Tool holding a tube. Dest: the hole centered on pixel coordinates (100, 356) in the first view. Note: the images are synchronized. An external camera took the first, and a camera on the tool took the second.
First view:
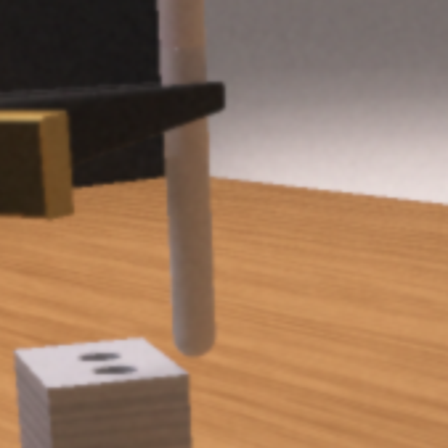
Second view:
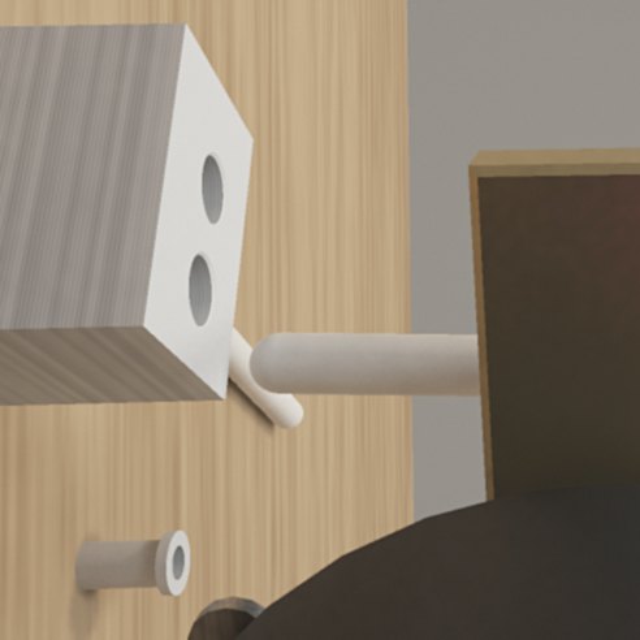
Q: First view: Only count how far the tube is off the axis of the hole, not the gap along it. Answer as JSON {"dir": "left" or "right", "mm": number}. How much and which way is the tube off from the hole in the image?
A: {"dir": "right", "mm": 19.8}
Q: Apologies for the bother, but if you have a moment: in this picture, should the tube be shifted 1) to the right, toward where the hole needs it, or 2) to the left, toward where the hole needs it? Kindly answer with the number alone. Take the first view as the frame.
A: 2
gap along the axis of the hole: 2.0 mm
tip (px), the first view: x=195, y=356
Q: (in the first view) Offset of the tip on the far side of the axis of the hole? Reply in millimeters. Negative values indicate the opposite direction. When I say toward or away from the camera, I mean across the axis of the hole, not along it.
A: -15.2
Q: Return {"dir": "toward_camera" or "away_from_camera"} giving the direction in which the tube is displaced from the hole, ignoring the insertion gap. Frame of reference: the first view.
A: {"dir": "toward_camera"}
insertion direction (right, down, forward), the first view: [0.05, 0.94, 0.33]
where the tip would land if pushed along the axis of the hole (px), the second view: x=236, y=363
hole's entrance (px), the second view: x=214, y=189
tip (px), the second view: x=251, y=362
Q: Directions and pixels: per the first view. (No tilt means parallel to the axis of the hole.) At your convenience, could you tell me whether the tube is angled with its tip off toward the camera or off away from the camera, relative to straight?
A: Away
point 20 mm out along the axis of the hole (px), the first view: x=94, y=262
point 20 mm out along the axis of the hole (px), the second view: x=363, y=186
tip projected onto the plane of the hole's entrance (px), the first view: x=195, y=366
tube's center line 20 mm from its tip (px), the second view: x=392, y=364
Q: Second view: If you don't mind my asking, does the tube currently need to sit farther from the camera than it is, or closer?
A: closer
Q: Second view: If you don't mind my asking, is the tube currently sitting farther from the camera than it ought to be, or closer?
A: farther
